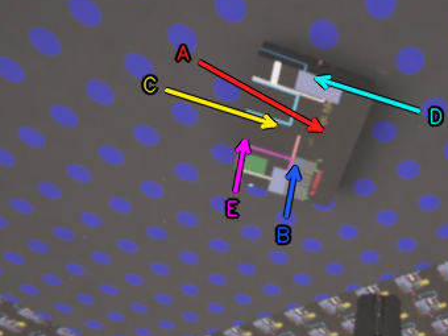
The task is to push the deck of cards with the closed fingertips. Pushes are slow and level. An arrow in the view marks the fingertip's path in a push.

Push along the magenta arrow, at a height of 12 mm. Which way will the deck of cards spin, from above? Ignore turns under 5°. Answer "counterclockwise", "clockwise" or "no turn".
clockwise
